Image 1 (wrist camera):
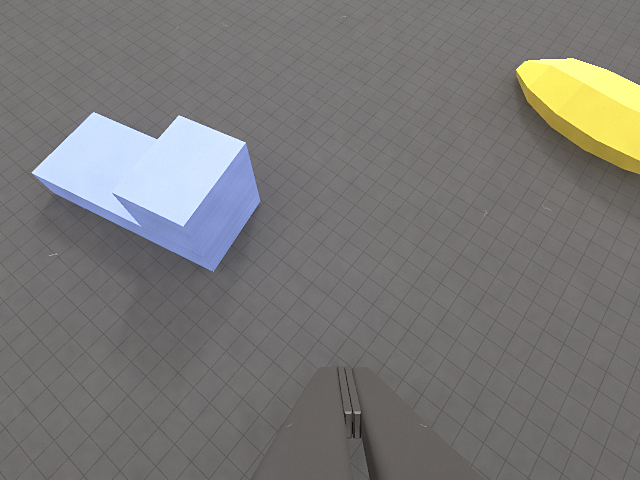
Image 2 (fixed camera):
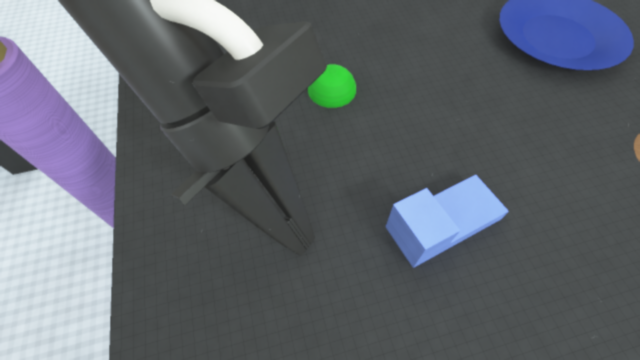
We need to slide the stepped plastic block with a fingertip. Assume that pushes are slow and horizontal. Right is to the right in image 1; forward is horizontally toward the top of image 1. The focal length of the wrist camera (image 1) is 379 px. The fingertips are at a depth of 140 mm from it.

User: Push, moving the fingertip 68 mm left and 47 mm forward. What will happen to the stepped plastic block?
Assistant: It slides along with almost no turn.
